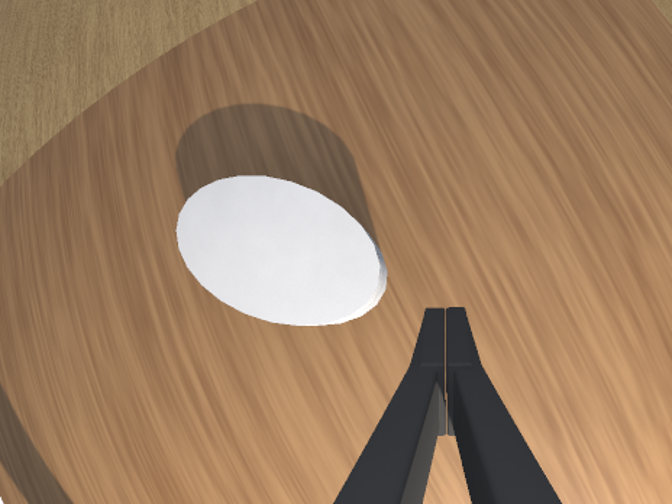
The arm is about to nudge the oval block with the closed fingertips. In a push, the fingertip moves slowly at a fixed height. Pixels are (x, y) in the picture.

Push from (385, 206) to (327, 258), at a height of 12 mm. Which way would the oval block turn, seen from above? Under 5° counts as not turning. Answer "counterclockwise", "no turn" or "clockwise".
clockwise
